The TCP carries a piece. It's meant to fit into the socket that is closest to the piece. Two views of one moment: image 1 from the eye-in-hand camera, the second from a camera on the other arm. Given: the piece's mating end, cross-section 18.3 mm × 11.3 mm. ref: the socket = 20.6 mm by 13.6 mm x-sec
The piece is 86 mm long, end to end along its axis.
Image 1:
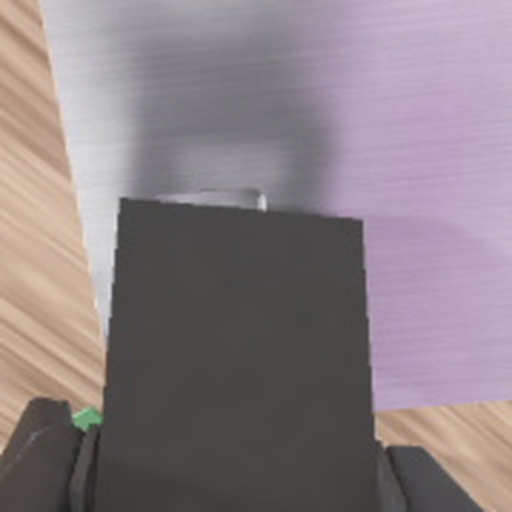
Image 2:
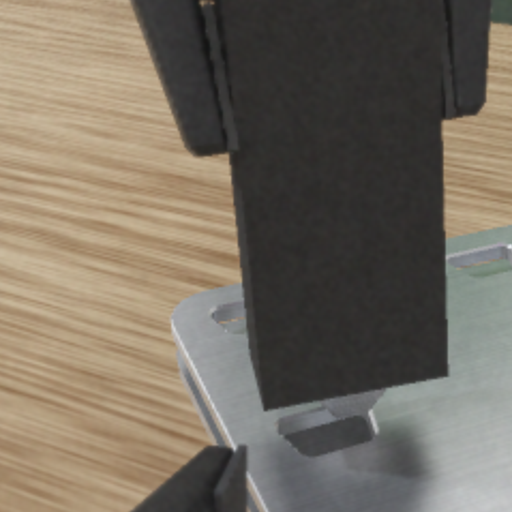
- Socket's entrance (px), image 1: (203, 229)
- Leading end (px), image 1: (235, 221)
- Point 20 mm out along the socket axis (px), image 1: (206, 297)
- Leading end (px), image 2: (349, 407)
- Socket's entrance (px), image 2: (330, 427)
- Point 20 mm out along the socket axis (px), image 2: (328, 350)
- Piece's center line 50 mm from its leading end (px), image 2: (335, 190)
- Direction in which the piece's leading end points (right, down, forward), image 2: [0.03, 0.75, 0.66]
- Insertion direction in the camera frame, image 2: [-0.01, 0.76, 0.65]
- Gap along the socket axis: 2 mm
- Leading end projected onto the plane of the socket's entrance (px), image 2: (349, 415)
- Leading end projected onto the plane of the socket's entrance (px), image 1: (234, 215)
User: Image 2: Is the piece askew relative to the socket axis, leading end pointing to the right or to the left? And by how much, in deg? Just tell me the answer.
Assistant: Right, 3°
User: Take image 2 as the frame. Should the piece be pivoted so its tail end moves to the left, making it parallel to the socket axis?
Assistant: No
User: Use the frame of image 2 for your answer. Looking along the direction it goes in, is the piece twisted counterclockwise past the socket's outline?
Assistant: No.
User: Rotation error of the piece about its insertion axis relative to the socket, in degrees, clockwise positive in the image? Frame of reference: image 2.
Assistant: +10
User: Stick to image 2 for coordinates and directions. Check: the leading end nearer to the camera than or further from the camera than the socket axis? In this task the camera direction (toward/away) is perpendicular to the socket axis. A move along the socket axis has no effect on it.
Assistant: Further
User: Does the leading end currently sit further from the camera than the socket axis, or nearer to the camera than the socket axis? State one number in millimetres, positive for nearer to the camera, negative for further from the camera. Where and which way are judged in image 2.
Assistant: -4
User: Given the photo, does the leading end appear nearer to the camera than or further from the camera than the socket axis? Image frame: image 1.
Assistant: Nearer
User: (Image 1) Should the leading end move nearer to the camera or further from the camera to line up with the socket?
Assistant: Further
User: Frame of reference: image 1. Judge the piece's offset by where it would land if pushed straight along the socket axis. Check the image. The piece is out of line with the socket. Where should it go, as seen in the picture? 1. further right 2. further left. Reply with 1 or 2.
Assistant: 2
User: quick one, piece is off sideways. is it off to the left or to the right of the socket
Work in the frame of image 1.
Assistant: to the right
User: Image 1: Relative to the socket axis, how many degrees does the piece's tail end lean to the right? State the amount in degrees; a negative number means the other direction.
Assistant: -3
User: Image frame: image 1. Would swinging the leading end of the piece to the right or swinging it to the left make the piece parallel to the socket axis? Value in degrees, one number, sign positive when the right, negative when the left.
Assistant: -3
